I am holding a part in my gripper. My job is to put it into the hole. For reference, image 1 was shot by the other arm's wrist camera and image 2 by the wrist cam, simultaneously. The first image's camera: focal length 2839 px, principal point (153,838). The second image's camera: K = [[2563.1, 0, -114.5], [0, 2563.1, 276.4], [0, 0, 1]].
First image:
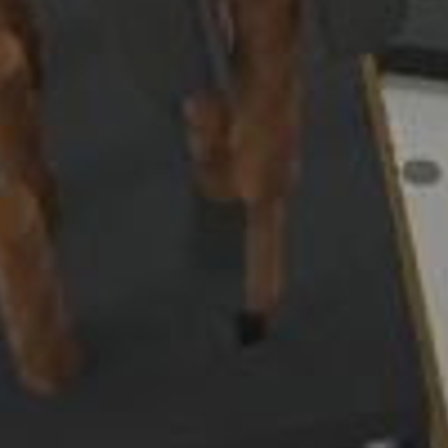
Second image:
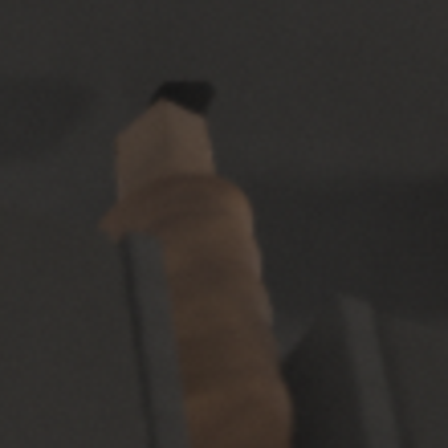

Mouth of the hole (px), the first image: (250,327)
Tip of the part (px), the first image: (264,296)
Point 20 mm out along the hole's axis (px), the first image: (222,174)
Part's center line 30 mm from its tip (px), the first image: (265,28)
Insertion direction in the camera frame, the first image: [0.16, 0.57, 0.81]
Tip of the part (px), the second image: (153,135)
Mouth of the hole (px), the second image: (171,123)
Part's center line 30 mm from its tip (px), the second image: (187,419)
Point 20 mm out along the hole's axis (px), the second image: (275,269)
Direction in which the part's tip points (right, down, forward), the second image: [0.05, -0.40, 0.91]
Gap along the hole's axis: 4 mm
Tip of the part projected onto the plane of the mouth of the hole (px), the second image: (137,112)
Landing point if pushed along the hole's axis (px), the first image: (268,324)

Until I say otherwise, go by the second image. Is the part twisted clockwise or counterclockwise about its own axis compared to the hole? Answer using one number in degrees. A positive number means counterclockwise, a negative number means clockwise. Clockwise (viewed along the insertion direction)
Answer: -24.6

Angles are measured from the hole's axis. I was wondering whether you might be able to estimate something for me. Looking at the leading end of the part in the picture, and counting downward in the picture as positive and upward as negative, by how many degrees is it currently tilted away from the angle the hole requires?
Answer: -2.3°

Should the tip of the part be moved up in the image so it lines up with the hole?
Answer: No

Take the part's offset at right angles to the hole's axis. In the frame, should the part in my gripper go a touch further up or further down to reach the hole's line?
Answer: down

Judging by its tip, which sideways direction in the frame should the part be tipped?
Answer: Left

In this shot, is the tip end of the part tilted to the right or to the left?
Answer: It's tilted to the right.
